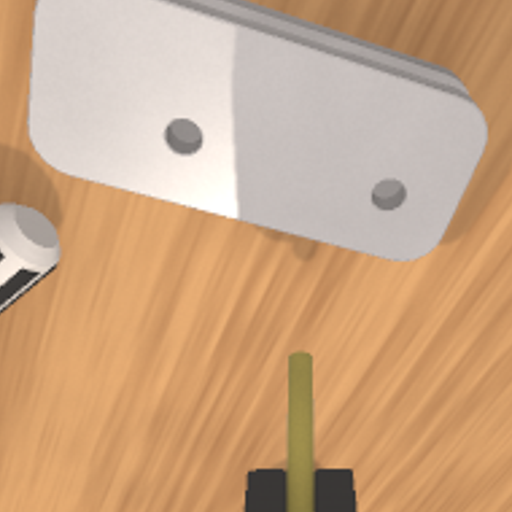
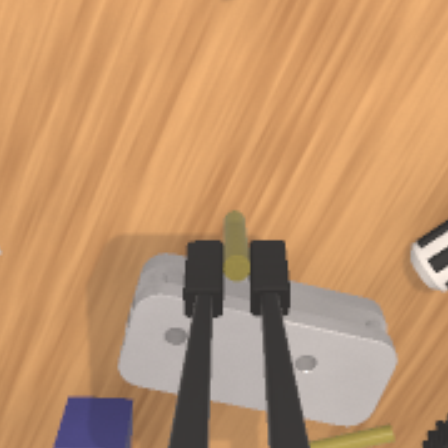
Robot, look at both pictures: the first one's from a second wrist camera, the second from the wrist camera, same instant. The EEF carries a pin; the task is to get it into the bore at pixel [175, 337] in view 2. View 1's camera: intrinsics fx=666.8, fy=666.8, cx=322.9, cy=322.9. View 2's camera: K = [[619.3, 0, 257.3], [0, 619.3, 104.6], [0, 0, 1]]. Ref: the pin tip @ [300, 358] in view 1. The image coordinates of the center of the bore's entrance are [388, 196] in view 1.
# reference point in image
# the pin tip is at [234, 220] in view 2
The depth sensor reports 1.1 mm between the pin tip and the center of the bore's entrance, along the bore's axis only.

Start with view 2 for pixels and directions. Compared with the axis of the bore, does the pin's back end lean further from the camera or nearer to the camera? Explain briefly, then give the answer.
If it were straight, the pin would be seen about 33° from end-on
It's seen about 14° from end-on
Its back end leans 33 - 14 = 19° nearer to the camera, so its tip points further from the camera
Answer: nearer

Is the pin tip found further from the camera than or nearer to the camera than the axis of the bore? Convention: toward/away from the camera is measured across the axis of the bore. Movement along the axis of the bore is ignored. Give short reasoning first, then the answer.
View 2: tip at [234, 220], bore at [175, 337]
View 1: tip at [300, 358], bore at [388, 196]
Let g be the gap along the axis, d the offset away from view 2's camera, and s the offset to the right in view 2
s ≈ 14.6 mm
In view 2 it looks -30.4 mm out along the axis: 0.68 g + 0.73 d - 0.04 s = -30.4
In view 1 it looks 30.4 mm out along the axis: 0.45 g - 0.83 d - 0.33 s = 30.4
Solving: g = 1.1 mm, d = -41.8 mm
Answer: nearer
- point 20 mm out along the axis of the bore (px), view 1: [401, 246]
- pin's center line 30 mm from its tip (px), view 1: [300, 481]
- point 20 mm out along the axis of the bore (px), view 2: [169, 391]
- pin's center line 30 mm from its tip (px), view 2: [236, 254]
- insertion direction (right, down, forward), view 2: [-0.04, -0.38, 0.93]
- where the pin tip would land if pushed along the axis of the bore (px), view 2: [234, 218]
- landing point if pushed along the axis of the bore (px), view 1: [300, 355]

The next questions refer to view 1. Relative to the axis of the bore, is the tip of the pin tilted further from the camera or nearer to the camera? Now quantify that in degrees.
nearer, 18 degrees

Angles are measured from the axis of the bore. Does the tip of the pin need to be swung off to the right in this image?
No.

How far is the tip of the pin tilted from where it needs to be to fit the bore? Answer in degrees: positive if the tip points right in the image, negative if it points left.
+3°
